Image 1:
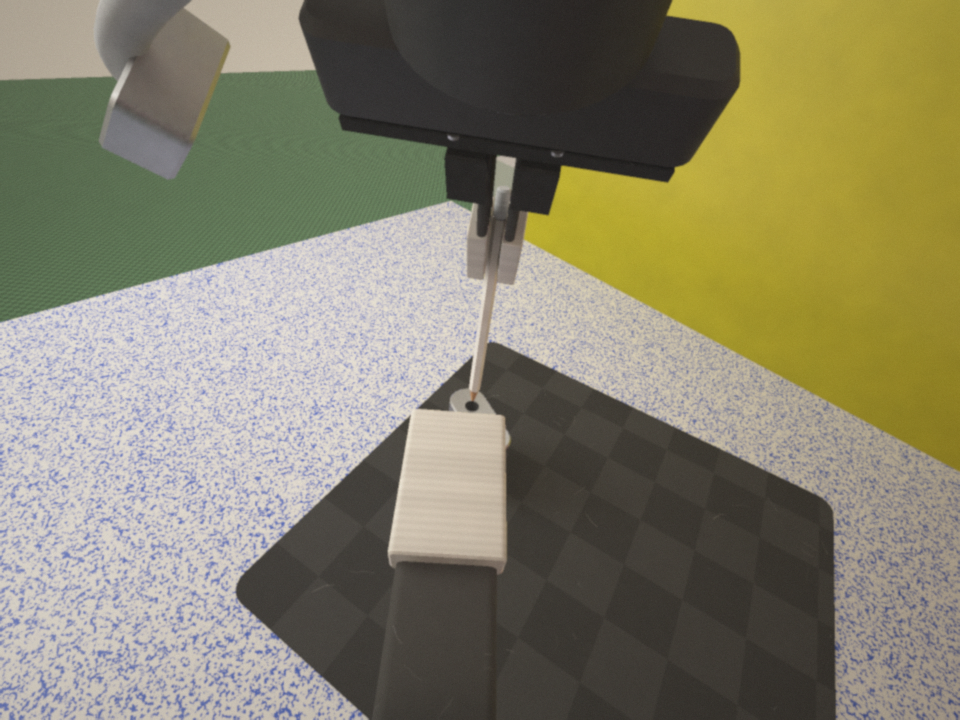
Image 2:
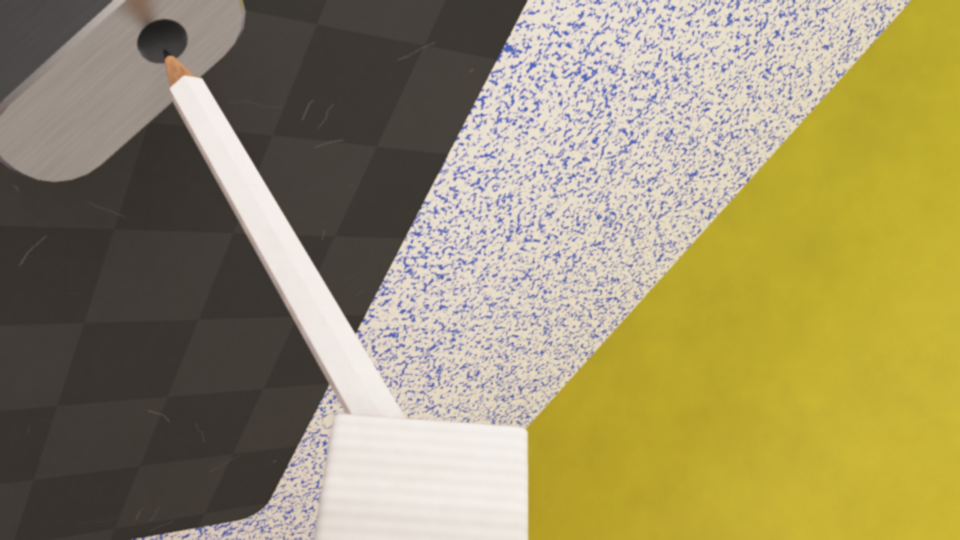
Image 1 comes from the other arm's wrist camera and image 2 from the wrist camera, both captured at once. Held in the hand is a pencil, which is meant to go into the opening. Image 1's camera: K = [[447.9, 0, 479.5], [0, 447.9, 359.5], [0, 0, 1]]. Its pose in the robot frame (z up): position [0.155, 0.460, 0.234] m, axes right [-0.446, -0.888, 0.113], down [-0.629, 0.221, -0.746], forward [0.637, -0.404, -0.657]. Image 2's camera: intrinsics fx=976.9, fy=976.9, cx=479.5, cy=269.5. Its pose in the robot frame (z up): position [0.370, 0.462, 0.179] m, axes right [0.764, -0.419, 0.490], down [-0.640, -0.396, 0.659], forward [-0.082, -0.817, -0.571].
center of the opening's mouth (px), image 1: [472, 406]
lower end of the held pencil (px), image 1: [472, 403]
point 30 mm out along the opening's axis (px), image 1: [476, 374]
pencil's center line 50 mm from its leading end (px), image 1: [480, 347]
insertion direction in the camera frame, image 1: [-0.11, 0.75, 0.66]
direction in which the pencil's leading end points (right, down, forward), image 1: [-0.11, 0.75, 0.66]
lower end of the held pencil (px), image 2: [164, 50]
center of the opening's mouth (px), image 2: [162, 41]
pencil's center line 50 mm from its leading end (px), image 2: [255, 209]
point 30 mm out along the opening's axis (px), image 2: [213, 128]
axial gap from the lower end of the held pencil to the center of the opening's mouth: 3.3 mm
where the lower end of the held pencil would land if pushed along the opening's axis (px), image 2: [159, 42]
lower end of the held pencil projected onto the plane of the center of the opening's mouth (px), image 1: [471, 406]
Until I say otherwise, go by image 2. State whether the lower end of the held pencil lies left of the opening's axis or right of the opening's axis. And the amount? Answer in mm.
left, 0.6 mm
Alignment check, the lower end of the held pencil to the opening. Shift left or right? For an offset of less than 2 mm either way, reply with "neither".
neither
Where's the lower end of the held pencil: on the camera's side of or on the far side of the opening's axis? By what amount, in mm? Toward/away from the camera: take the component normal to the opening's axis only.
camera's side, 0.2 mm
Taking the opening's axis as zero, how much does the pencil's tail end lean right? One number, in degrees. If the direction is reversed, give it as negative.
0.0
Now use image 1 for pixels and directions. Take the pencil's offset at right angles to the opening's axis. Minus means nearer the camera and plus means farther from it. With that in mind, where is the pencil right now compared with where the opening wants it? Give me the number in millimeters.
-0.6 mm
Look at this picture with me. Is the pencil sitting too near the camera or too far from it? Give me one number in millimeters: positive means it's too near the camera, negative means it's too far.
+0.6 mm
